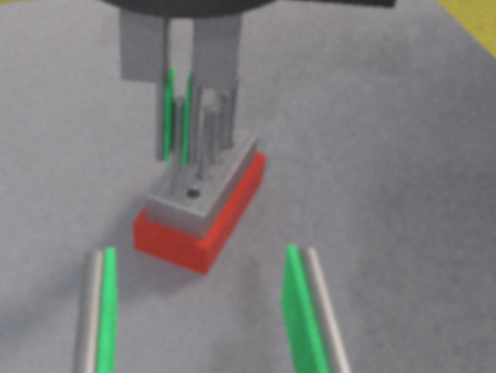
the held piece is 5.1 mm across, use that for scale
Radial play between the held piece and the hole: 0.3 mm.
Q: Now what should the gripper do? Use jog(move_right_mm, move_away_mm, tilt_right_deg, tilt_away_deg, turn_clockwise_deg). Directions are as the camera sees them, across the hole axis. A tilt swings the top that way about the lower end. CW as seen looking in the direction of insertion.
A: jog(6.3, -0.1, 0, 0, 0)
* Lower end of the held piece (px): (176,191)
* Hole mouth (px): (193,192)
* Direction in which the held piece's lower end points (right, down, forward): [-0.01, 0.66, 0.75]
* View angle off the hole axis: 47°
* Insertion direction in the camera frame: [-0.02, 0.67, 0.74]
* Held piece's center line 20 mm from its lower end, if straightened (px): (178,150)
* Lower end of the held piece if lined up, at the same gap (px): (193,192)
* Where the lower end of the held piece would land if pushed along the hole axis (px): (176,191)
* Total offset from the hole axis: 6.3 mm
